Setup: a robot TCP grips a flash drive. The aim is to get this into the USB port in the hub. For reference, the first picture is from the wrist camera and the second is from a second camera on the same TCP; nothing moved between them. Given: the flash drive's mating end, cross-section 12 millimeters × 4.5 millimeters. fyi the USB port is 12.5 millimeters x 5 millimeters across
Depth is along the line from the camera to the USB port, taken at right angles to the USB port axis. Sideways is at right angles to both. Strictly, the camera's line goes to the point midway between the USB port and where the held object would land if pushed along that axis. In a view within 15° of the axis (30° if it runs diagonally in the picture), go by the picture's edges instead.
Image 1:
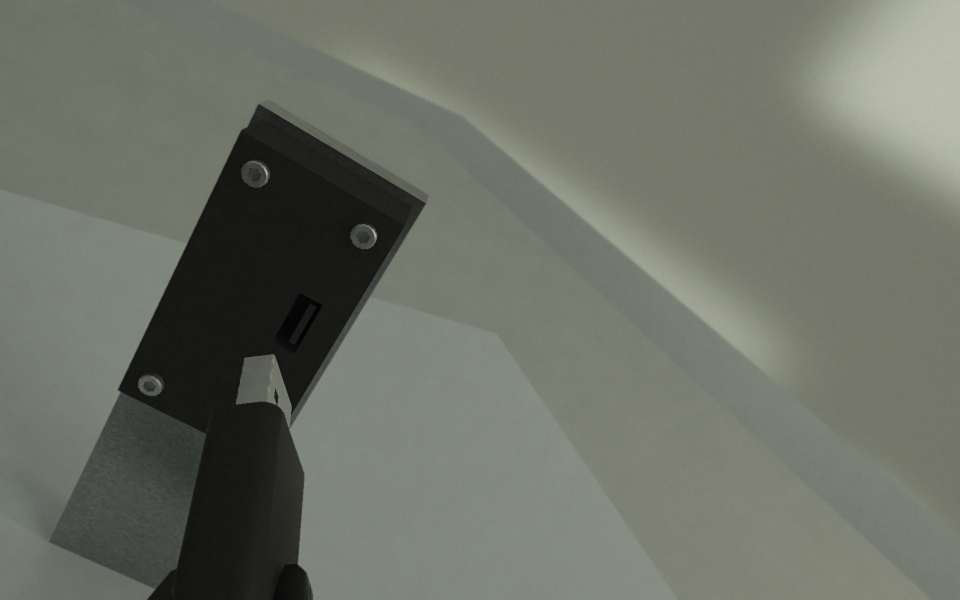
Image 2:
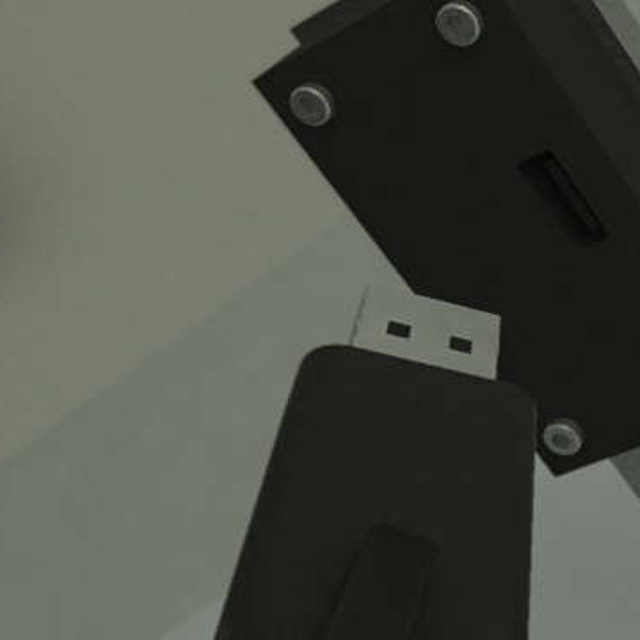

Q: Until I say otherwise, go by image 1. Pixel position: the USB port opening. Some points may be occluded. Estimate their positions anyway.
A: (297, 324)
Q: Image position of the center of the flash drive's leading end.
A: (268, 382)
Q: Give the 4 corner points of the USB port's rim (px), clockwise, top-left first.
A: (299, 292), (322, 305), (294, 354), (272, 342)
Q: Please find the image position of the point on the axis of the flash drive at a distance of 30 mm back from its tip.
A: (243, 565)
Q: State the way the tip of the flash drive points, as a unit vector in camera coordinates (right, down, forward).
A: [-0.12, -0.63, 0.77]
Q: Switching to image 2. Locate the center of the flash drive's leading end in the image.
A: (428, 317)
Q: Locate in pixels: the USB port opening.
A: (563, 201)
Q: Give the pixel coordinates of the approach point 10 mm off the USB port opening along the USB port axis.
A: (531, 249)
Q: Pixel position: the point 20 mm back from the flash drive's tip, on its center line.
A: (401, 477)
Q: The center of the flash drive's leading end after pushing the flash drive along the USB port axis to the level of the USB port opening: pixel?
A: (544, 160)
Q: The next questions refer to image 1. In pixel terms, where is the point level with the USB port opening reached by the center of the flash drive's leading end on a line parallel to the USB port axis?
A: (313, 305)
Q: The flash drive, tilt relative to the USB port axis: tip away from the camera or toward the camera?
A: toward
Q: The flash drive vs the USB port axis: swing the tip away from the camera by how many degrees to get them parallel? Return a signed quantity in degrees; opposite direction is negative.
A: +10
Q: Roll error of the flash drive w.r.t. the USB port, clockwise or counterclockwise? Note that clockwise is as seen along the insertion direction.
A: counterclockwise
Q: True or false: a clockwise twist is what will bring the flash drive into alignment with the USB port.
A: True
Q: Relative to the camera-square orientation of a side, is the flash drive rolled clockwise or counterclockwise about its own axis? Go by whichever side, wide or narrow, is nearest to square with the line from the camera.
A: counterclockwise
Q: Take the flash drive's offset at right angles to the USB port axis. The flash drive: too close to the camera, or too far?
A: Too close
